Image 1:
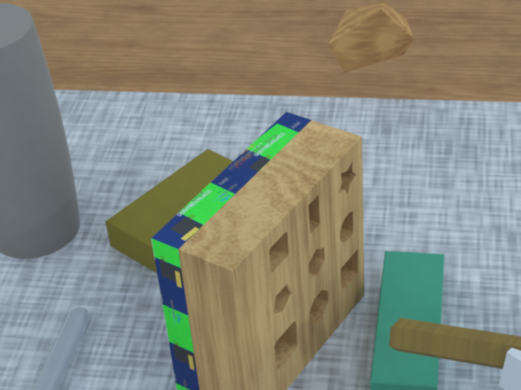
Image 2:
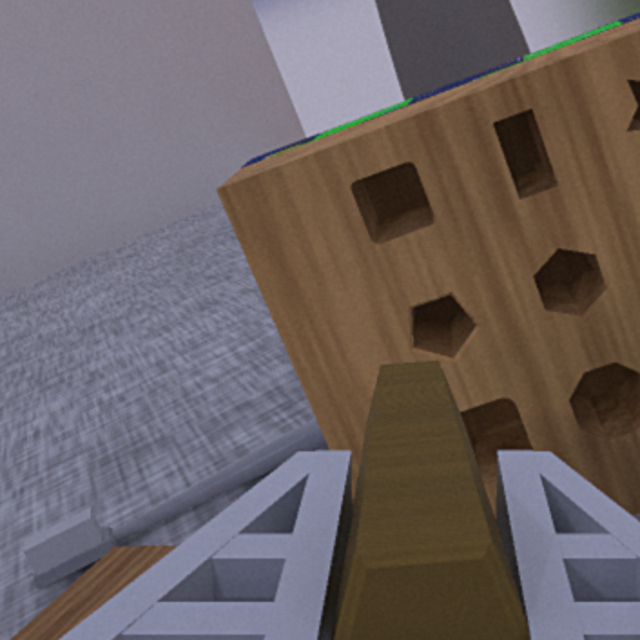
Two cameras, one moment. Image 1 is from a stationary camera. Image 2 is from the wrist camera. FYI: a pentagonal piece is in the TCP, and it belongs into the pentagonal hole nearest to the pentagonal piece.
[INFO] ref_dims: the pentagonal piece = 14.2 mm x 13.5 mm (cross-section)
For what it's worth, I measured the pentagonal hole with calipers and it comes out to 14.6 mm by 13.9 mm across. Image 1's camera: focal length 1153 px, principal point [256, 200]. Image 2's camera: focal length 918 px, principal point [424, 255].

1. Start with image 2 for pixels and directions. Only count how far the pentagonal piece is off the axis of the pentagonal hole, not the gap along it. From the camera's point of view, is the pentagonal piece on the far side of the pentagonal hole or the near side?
The near side
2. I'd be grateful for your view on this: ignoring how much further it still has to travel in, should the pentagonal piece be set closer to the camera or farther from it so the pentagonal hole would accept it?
farther
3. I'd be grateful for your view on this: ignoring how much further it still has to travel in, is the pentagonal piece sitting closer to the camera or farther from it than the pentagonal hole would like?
closer
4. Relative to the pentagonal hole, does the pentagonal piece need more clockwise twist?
No.
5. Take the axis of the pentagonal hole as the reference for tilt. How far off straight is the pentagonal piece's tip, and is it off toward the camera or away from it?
13°, away from the camera
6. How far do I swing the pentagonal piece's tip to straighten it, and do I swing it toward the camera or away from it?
13°, toward the camera
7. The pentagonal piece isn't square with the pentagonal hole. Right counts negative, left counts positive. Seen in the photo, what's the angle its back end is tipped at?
-2°
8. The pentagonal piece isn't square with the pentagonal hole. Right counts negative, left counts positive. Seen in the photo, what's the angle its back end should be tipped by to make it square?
2°
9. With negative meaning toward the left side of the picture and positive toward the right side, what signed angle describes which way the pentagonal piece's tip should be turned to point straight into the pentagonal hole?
+2°
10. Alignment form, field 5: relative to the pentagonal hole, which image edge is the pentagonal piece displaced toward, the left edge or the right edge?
Left edge
